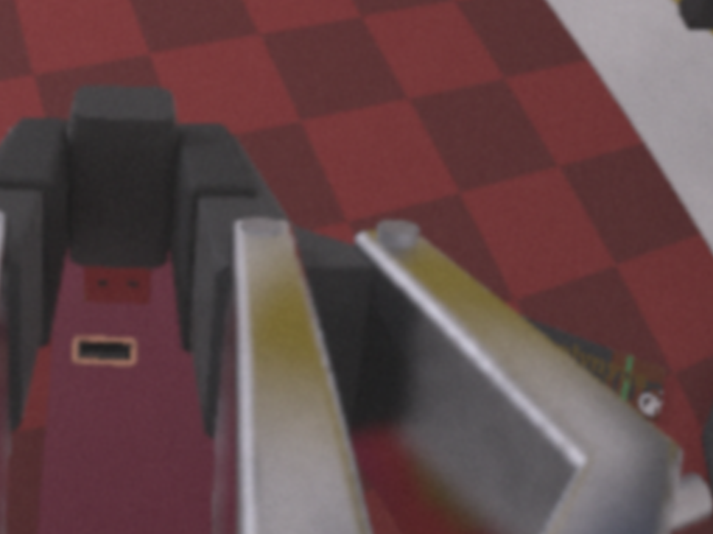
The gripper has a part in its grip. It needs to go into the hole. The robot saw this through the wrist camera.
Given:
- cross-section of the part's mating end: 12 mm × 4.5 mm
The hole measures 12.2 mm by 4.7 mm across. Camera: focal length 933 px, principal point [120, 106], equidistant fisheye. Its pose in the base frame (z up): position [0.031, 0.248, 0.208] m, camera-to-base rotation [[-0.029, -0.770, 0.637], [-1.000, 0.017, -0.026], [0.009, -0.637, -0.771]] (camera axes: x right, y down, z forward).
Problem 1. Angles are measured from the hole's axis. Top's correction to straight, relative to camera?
14° toward the camera.

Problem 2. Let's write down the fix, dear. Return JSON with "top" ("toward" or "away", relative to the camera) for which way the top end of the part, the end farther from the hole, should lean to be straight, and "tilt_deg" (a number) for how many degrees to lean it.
{"top": "toward", "tilt_deg": 14}

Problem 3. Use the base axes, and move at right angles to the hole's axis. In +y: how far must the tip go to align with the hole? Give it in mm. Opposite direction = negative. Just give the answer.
+2.4

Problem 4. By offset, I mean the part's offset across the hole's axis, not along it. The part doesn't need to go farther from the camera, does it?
Yes, it does.

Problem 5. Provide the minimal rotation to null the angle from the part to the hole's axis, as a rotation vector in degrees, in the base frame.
[-1, -14, 0]

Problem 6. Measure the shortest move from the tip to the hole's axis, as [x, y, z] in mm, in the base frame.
[6.0, 2.4, 0.0]

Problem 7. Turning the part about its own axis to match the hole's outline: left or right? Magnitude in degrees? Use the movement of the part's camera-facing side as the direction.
1 deg left

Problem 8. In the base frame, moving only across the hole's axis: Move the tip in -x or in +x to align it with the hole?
+x
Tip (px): [117, 295]
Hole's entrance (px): [104, 350]
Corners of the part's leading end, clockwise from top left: [85, 285], [149, 287], [149, 305], [84, 303]
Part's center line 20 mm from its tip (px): [120, 216]
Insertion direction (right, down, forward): [-0.01, 0.64, 0.77]
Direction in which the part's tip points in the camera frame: [-0.03, 0.81, 0.59]
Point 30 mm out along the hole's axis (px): [103, 286]
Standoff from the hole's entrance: 37.6 mm
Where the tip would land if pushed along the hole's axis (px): [116, 374]
